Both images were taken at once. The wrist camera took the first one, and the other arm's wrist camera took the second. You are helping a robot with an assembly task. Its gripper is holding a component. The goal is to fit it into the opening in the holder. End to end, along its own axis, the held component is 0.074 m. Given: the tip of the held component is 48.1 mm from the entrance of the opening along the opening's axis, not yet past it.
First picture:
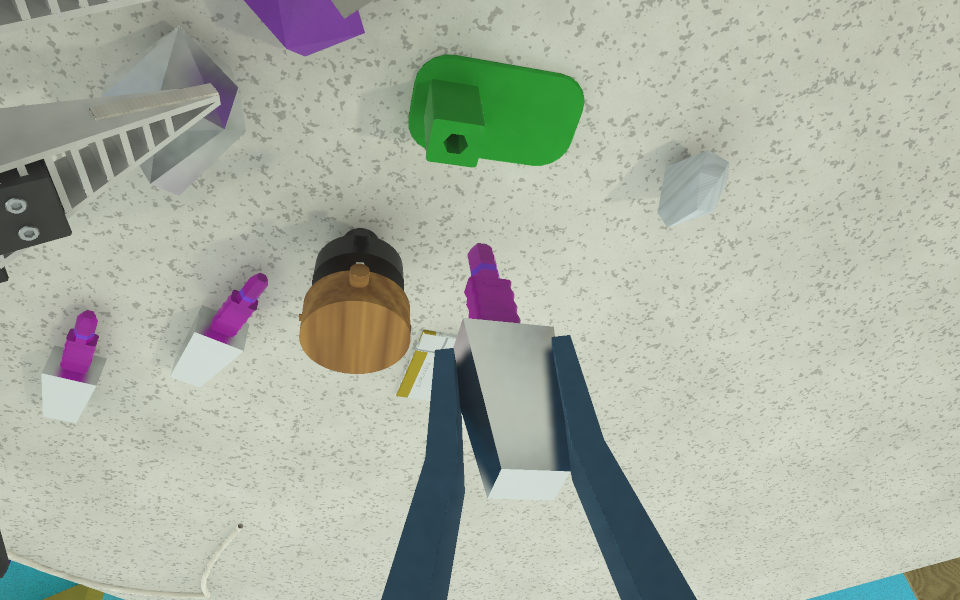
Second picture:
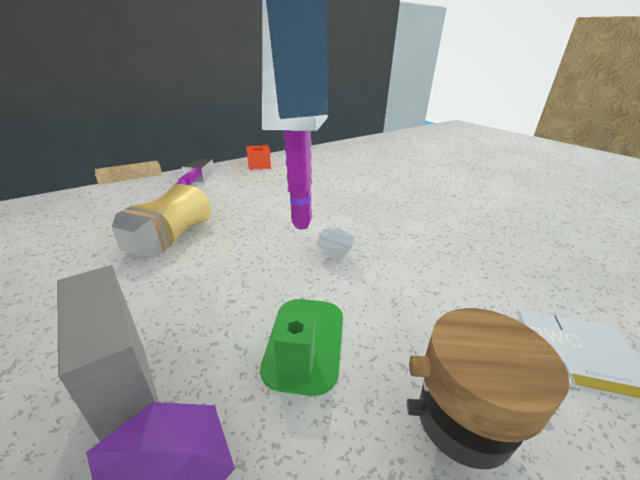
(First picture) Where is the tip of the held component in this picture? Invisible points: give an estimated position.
x=479, y=249

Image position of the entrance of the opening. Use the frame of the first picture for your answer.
x=455, y=144

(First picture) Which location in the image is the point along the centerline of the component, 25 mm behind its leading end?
x=492, y=312

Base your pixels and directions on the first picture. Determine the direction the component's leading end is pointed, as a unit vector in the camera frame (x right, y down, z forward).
[-0.13, -0.68, 0.72]

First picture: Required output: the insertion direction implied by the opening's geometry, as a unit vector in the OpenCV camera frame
[-0.09, -0.71, 0.70]

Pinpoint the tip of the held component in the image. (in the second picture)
x=302, y=226

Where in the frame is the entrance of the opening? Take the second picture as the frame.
x=295, y=327

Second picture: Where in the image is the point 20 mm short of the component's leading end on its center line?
x=299, y=174

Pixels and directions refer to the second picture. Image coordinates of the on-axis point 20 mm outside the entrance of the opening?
x=294, y=292

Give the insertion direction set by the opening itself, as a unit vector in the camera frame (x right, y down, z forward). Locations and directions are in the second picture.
[-0.03, 0.85, 0.53]

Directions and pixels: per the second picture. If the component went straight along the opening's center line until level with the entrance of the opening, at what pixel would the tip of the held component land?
x=302, y=320

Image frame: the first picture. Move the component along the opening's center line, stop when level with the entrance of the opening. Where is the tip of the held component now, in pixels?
x=467, y=152

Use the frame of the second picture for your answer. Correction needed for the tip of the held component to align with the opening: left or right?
Left

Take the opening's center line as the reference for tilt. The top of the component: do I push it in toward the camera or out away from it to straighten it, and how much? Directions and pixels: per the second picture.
In toward the camera, 2 degrees

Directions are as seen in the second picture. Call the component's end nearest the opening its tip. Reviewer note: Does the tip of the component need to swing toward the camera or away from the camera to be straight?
The tip needs to swing 2° away from the camera.

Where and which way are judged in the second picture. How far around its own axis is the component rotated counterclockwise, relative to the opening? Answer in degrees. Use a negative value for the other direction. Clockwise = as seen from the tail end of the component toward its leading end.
-2

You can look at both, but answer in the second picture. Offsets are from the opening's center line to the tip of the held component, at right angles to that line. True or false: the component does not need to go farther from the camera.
True

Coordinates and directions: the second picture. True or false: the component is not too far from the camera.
False

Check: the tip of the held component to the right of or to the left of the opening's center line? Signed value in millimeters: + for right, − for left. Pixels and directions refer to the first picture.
3.4

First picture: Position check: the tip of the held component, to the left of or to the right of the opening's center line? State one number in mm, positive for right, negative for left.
3.4
